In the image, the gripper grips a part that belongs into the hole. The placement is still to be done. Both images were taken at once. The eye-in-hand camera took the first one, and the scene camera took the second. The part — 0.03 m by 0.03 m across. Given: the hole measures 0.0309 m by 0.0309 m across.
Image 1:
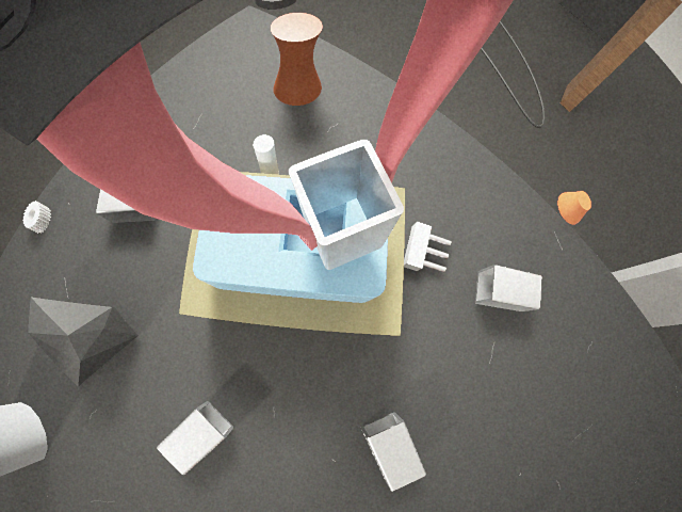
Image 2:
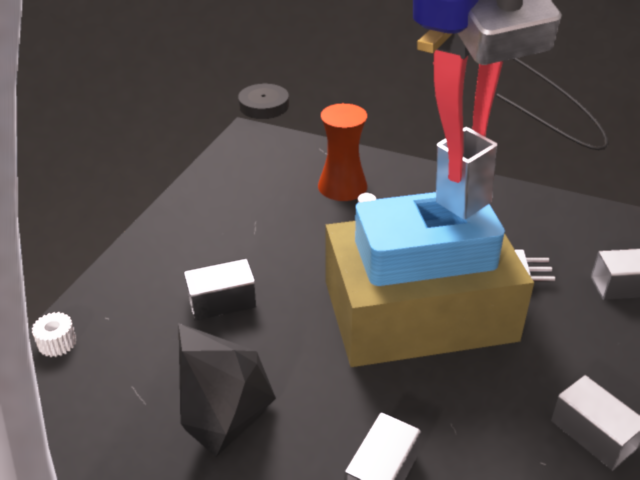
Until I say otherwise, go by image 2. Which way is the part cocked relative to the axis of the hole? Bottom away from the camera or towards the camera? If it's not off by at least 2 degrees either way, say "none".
Away
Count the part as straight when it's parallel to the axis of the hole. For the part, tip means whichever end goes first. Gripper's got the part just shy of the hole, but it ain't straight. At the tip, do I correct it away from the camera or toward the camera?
Toward
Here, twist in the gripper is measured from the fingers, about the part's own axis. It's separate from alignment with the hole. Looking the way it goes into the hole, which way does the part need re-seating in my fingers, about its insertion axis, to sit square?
Counterclockwise
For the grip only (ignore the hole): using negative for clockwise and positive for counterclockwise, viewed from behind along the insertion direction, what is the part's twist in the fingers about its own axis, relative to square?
-18°
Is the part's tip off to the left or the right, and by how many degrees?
The right, 4°
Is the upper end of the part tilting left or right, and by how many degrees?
Left, 4 degrees
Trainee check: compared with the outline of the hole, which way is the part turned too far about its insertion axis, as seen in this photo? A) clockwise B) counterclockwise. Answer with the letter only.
B
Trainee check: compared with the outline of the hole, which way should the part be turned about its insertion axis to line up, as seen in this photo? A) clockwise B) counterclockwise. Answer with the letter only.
A
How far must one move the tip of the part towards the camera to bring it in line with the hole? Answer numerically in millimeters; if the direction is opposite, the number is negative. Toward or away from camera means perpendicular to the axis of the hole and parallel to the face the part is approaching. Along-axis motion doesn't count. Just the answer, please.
-1
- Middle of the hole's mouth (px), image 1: (315, 222)
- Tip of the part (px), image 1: (343, 230)
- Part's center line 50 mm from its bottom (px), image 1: (345, 190)
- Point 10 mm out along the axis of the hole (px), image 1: (316, 216)
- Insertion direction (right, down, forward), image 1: [-0.09, 0.22, 0.97]
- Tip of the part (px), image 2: (463, 201)
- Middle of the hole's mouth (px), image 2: (441, 211)
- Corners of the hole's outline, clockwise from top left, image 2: (416, 201), (454, 196), (468, 221), (428, 226)
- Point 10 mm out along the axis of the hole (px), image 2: (443, 200)
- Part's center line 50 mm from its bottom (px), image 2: (467, 145)
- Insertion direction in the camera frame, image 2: [0.00, 0.77, 0.64]
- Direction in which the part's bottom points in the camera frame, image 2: [0.08, 0.73, 0.68]
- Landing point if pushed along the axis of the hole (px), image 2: (461, 214)
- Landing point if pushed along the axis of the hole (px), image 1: (341, 237)
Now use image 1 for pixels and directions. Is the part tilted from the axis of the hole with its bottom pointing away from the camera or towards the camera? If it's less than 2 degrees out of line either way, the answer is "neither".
Away
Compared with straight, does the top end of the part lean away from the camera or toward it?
toward
